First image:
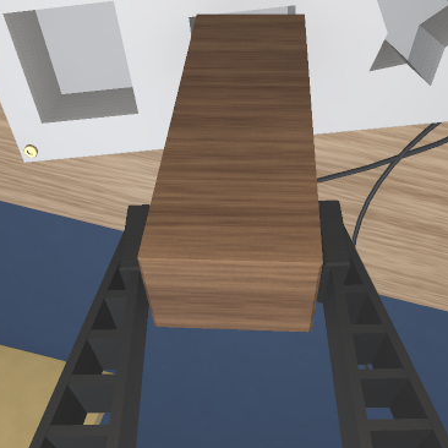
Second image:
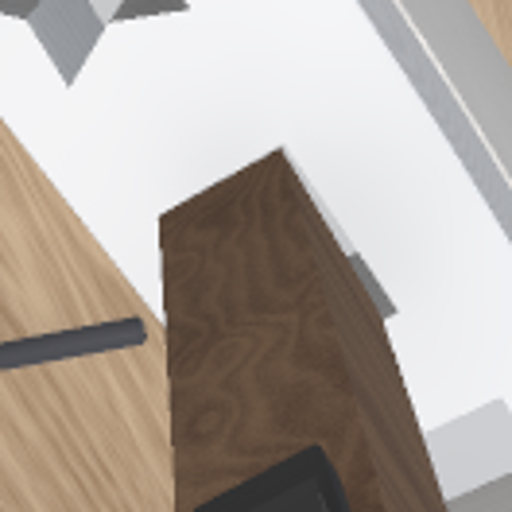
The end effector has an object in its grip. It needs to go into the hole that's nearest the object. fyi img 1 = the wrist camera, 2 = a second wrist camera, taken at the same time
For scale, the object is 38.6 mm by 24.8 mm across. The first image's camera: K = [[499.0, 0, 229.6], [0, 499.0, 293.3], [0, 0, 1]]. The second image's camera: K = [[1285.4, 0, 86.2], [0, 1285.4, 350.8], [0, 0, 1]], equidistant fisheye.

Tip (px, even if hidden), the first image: (250, 48)
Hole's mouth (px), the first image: (244, 48)
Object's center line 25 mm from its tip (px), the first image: (247, 82)
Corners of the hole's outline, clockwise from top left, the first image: (188, 17), (295, 5), (296, 77), (198, 87)
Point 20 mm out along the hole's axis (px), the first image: (246, 64)
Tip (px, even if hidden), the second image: (272, 264)
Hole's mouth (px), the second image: (284, 262)
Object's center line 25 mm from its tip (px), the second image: (287, 333)
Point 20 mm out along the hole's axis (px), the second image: (275, 317)
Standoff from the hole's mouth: 3.5 mm
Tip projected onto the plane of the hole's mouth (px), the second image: (273, 255)
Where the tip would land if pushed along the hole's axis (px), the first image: (249, 45)
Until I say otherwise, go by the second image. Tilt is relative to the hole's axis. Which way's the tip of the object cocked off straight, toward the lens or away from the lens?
Away
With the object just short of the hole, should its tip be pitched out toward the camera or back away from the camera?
Out toward the camera
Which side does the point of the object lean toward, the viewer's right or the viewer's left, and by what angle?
The viewer's left, 10°
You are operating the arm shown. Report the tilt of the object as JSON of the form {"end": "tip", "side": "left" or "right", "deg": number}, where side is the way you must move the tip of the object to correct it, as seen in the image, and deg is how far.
{"end": "tip", "side": "right", "deg": 10}
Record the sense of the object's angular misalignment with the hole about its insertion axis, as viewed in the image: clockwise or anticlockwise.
clockwise
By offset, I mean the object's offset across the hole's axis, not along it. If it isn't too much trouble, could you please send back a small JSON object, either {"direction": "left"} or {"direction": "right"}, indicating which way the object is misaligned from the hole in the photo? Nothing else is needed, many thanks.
{"direction": "left"}
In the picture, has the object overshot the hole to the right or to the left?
It has overshot to the left.
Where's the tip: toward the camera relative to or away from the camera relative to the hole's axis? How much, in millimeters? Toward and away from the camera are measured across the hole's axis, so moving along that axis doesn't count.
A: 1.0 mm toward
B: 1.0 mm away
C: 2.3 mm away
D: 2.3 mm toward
A
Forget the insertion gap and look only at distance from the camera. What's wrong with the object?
Too close to the camera.
